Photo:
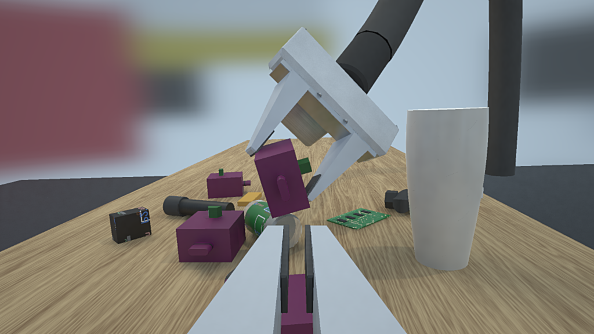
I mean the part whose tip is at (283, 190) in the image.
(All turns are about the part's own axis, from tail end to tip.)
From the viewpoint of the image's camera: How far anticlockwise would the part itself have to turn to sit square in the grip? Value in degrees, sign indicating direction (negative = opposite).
31
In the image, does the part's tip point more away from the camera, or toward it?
toward
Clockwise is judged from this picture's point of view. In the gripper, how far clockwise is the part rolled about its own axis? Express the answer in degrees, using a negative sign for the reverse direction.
31
